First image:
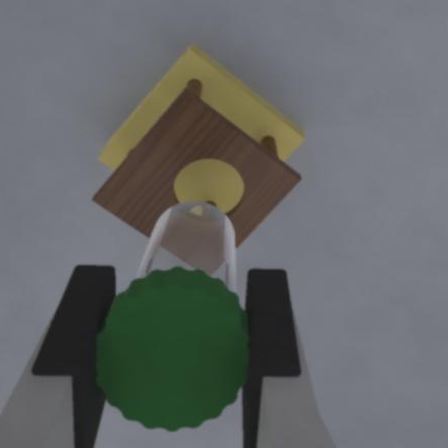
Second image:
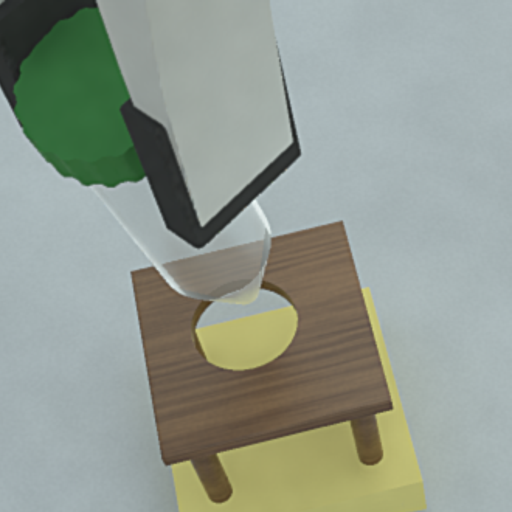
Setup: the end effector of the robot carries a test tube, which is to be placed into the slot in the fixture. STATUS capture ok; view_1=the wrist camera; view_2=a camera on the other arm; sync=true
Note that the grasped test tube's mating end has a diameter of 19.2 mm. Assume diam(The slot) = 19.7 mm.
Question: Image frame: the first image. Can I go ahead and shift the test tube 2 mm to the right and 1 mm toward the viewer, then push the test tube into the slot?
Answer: Not yet. Tilt the test tube's tail end 10° away from the viewer, pivoting on its tip. Then make that move, and push it straight in.
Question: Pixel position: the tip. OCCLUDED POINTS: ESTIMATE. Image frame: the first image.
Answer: (198, 214)
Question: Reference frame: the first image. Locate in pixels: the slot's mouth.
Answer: (208, 191)
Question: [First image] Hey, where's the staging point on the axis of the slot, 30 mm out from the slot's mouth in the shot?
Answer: (204, 254)
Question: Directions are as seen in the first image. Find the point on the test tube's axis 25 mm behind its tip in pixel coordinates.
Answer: (191, 255)
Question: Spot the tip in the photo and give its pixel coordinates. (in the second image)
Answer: (245, 292)
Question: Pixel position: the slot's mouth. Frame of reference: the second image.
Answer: (244, 323)
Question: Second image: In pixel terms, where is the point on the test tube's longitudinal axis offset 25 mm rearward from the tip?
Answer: (198, 222)
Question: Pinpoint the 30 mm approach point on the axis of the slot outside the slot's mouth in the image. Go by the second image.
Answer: (208, 221)
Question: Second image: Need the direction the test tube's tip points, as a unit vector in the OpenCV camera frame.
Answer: [0.18, 0.32, 0.93]
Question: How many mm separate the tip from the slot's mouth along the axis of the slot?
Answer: 11 mm
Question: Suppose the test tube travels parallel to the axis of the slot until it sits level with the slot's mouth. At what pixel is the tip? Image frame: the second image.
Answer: (256, 326)
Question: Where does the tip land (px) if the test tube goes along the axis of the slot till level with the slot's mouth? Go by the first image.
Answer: (200, 194)
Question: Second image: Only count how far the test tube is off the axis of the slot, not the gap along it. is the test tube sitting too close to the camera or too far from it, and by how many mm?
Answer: too close to the camera, 1 mm
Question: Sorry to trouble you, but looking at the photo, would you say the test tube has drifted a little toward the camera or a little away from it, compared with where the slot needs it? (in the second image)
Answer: toward
